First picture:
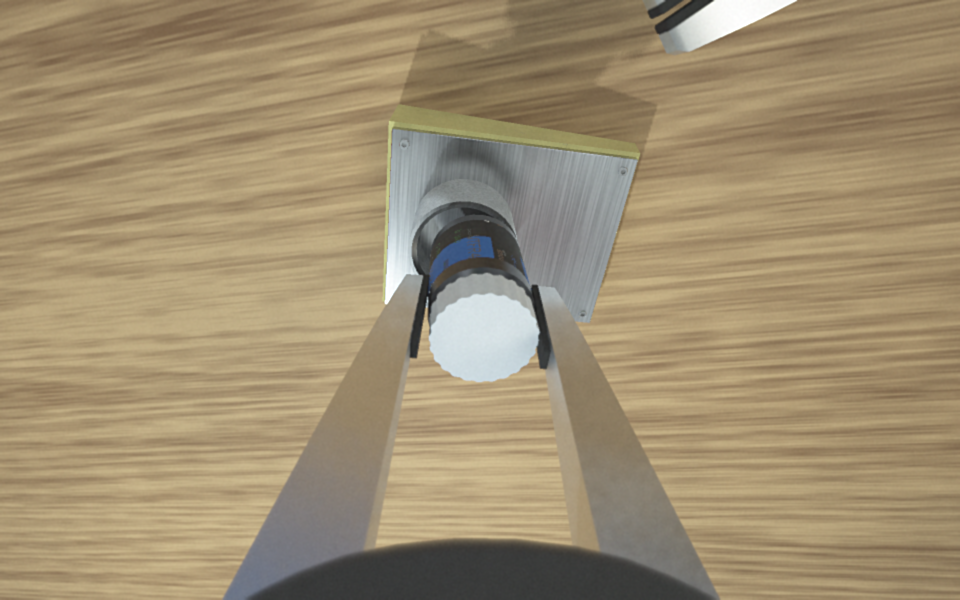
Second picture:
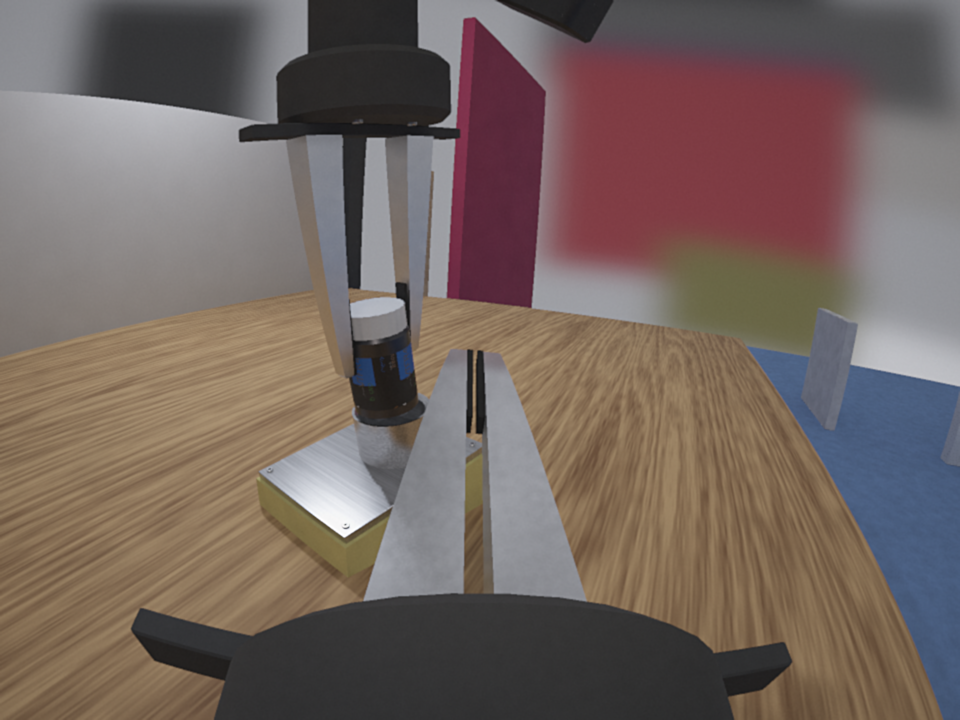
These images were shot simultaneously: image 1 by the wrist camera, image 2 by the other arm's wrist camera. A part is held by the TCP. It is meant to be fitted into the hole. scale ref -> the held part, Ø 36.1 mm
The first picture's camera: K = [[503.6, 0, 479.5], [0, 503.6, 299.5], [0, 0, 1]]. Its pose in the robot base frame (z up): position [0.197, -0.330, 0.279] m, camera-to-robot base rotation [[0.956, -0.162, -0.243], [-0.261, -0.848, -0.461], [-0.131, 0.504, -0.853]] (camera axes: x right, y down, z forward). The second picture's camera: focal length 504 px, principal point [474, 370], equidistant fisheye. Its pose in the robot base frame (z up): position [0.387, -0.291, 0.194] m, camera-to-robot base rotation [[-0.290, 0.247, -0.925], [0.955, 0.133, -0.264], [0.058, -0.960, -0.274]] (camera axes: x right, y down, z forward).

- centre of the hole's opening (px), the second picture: [391, 407]
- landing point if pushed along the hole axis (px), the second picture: [387, 411]
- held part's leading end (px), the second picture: [387, 406]
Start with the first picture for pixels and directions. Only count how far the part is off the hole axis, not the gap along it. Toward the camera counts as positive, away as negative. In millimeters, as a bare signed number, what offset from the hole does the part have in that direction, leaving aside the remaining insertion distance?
1.4
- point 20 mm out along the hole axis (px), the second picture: [387, 375]
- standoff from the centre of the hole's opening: 3.3 mm
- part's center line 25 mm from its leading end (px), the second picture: [380, 365]
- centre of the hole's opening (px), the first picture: [463, 253]
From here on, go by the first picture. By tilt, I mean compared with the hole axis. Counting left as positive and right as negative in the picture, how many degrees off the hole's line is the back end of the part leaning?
-2°
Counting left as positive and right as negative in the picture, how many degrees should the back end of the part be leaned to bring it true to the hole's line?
2°
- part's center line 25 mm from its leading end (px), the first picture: [478, 285]
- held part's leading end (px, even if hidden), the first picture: [474, 254]
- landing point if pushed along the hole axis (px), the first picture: [474, 250]
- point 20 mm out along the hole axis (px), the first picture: [463, 277]
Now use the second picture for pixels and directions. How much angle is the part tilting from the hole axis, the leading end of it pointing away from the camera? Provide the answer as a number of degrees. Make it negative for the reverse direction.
1
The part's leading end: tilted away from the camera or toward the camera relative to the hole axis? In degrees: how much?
1° away
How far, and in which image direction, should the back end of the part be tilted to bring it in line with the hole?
2° to the right
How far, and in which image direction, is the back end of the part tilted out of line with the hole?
2° to the left
